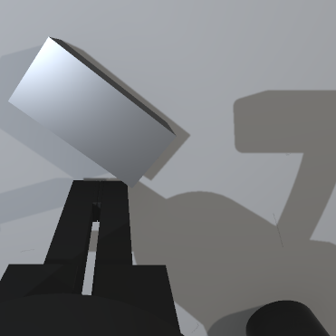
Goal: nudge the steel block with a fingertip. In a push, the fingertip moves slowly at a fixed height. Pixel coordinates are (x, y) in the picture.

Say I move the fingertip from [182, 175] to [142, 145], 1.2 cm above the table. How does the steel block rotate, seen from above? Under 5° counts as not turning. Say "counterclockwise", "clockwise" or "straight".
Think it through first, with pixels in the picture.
In the picture, it goes mostly left.
The center of mass is at [96, 113].
The push's line passes through the center of mass.
Pushing left, through the center of mass, slides it with almost no turn.
Answer: straight
